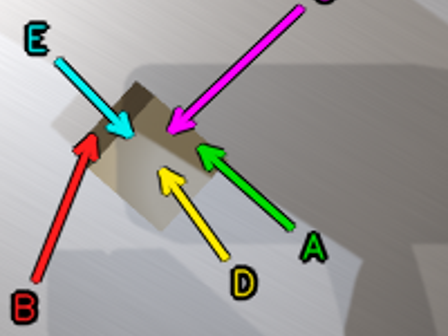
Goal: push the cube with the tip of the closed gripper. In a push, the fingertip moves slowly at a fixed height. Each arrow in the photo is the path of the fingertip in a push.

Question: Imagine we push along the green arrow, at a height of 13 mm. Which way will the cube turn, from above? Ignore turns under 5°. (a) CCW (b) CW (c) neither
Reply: a
